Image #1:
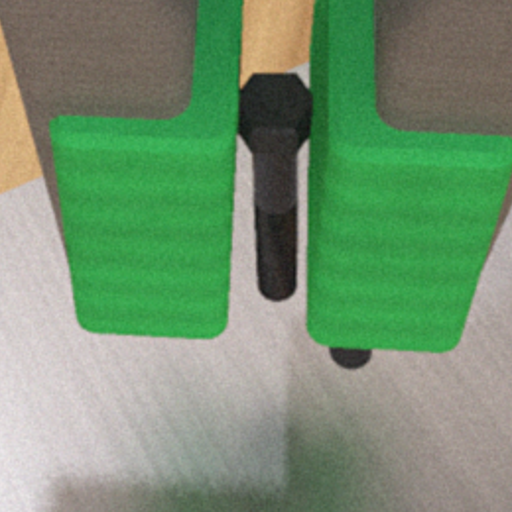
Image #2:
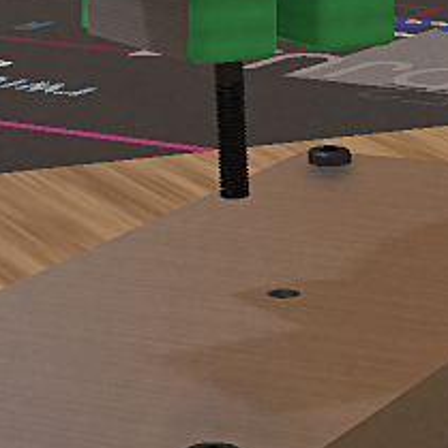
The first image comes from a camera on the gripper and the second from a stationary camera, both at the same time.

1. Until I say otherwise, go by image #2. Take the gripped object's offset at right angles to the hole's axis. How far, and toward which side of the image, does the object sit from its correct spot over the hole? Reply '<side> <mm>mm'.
left 4.6mm
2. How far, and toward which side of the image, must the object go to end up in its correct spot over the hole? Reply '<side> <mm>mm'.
right 4.6mm
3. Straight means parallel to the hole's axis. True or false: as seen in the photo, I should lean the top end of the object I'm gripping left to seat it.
False
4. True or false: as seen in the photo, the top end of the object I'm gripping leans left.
True
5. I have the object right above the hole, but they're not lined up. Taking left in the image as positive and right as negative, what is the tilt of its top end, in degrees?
2°
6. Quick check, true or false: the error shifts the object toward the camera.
True
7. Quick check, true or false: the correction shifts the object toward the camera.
False
